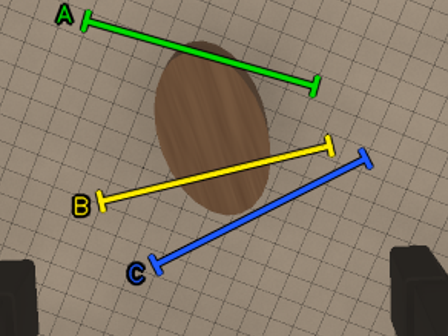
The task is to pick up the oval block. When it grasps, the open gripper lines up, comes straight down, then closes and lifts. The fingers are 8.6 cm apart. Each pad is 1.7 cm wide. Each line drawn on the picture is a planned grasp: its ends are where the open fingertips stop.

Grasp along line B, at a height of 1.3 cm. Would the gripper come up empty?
No.
